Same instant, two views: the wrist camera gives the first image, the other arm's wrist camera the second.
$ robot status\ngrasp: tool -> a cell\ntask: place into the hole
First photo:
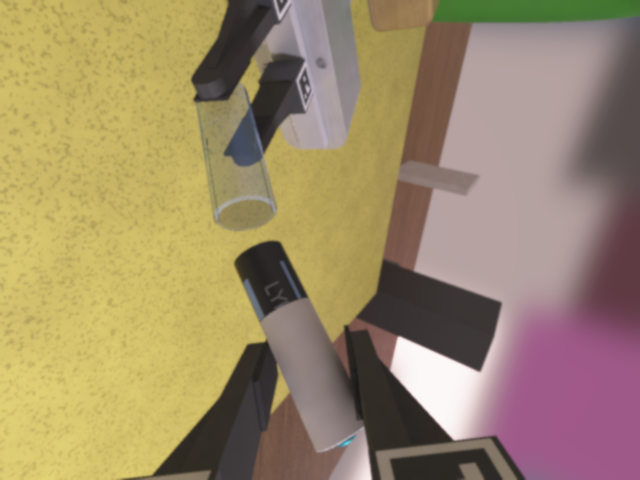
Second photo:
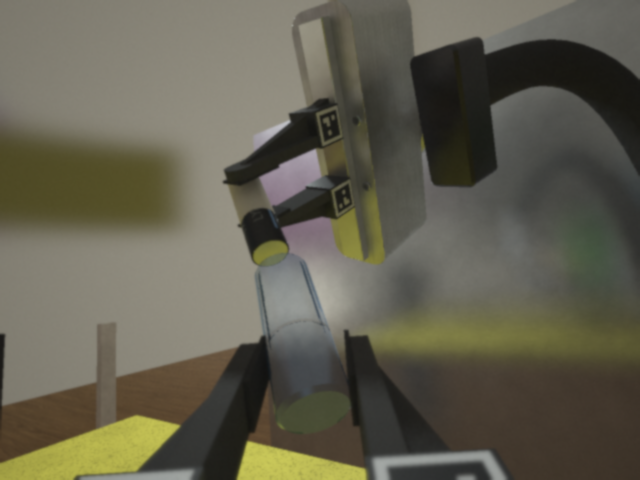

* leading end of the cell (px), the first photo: (257, 253)
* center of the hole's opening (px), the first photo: (246, 215)
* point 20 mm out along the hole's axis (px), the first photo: (259, 278)
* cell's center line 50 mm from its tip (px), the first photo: (344, 435)
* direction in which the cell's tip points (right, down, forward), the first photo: [-0.46, -0.82, 0.34]
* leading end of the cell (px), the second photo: (270, 253)
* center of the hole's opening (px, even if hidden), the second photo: (281, 274)
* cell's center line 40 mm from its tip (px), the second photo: (246, 189)
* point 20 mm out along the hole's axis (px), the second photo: (273, 241)
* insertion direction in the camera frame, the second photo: [0.25, 0.54, -0.81]
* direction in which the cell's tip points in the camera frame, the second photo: [0.36, 0.66, -0.66]
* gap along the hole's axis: 11.8 mm
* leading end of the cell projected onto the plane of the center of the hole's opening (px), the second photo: (275, 274)
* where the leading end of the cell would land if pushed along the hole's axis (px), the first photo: (250, 218)
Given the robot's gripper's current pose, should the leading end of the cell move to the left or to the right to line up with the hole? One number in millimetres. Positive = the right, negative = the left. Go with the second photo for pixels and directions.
2.1
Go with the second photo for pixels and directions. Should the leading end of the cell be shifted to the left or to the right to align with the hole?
right
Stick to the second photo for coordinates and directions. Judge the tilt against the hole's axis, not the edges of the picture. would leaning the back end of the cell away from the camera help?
yes
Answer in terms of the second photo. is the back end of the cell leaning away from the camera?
no
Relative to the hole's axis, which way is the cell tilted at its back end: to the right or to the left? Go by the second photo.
left
